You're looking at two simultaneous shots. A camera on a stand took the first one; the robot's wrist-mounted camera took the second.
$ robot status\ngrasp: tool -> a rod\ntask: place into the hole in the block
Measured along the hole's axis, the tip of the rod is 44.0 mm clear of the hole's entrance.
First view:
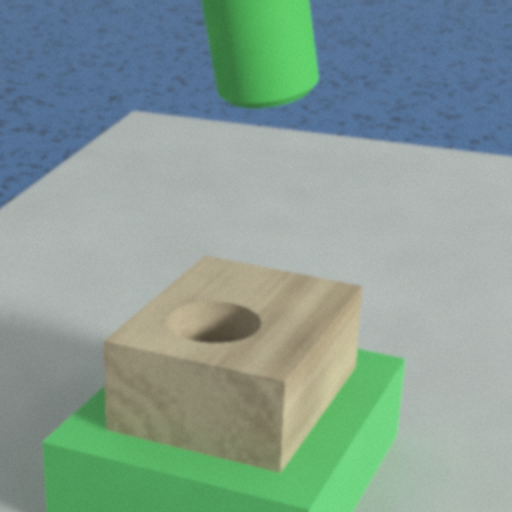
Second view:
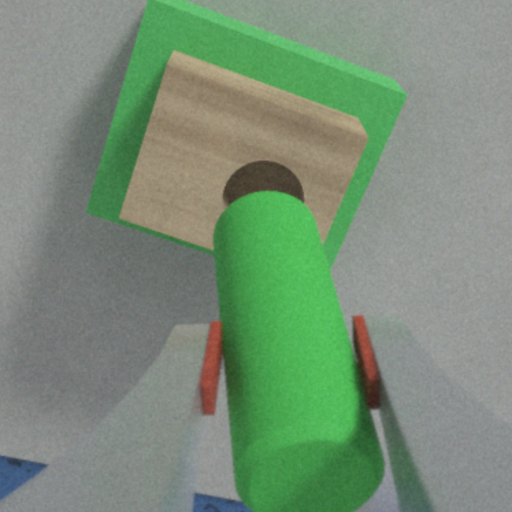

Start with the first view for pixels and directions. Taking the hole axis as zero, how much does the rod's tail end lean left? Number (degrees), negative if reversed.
11

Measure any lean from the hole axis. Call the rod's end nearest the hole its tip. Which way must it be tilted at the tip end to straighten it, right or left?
left

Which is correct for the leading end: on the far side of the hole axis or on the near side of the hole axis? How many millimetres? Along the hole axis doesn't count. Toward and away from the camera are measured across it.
0.4 mm to the far side

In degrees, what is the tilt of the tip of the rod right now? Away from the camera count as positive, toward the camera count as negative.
+4°

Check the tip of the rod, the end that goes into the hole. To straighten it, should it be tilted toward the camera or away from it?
Toward the camera
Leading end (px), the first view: (269, 92)
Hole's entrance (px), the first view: (213, 321)
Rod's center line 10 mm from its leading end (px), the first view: (260, 35)
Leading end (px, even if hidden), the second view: (264, 233)
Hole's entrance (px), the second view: (263, 200)
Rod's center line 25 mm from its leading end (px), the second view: (281, 322)
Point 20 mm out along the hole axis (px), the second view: (265, 232)
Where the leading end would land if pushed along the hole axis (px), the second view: (260, 161)
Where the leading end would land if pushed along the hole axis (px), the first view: (259, 322)

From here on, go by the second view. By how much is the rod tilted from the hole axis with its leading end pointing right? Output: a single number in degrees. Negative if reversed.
-4

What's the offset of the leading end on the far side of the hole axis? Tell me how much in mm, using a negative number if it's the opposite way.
-8.8

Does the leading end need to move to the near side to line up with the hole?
No

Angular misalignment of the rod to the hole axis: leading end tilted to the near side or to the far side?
Near side

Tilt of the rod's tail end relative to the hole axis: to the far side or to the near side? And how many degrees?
11° to the far side
